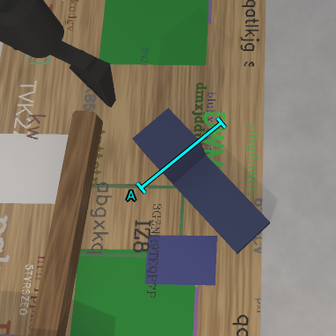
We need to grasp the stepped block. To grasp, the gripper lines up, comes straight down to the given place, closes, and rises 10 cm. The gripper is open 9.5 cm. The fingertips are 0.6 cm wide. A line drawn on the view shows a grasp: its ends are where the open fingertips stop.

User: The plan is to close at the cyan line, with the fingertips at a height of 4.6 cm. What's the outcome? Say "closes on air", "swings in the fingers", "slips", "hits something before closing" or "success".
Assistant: success
